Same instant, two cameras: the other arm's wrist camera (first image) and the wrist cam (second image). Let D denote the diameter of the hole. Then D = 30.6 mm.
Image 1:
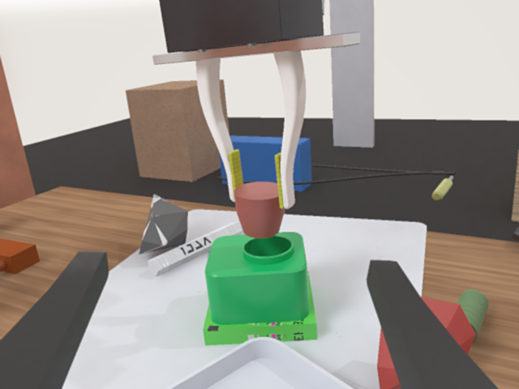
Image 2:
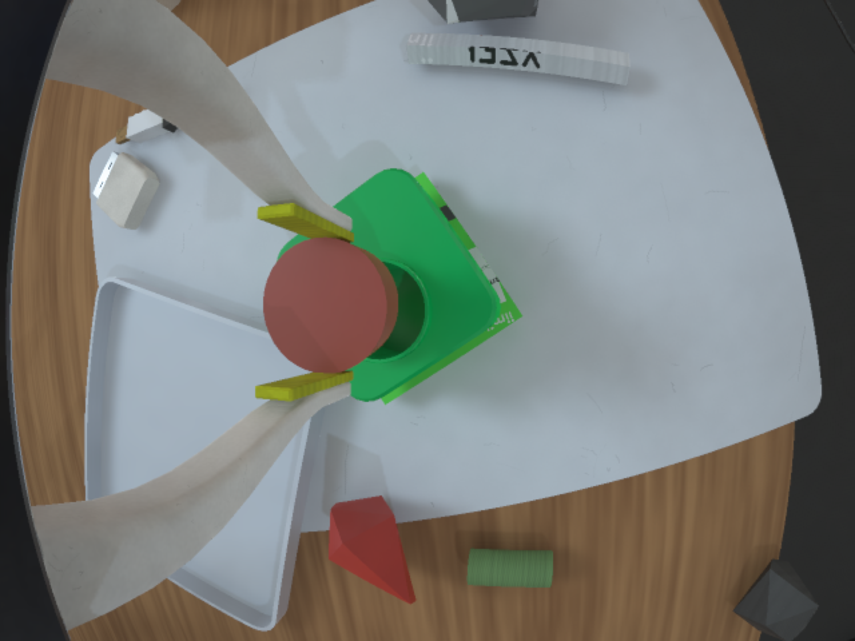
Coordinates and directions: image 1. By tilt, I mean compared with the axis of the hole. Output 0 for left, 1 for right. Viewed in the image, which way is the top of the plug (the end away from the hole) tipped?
1
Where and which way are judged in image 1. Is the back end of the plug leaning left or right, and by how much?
Right, 3°
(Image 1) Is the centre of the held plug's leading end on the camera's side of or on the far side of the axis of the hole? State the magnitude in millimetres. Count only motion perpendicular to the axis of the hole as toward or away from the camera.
0.4 mm to the far side
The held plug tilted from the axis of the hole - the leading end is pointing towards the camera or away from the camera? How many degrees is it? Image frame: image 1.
2° away
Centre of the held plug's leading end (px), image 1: (261, 230)
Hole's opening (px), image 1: (267, 245)
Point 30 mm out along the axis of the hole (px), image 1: (264, 201)
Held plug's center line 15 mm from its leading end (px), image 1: (260, 208)
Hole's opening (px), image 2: (376, 310)
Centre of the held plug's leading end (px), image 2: (360, 301)
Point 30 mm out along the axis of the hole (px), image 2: (339, 311)
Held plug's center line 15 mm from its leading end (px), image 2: (340, 303)
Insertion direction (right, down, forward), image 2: [0.20, -0.03, 0.98]
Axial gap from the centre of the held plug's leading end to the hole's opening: 10.8 mm
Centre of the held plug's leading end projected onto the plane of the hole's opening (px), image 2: (371, 301)
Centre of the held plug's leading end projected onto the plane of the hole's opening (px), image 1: (262, 245)
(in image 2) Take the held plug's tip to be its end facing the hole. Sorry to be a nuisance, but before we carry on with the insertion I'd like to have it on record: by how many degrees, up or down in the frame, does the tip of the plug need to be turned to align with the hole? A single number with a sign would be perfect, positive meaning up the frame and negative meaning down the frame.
-3°
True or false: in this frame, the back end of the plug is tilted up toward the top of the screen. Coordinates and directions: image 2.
False
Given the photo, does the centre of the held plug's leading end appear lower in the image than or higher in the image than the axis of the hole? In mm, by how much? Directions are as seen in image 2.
2.9 mm higher
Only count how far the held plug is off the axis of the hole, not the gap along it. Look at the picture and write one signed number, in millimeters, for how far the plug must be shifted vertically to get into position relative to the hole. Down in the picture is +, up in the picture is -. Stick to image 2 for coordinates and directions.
+2.9 mm
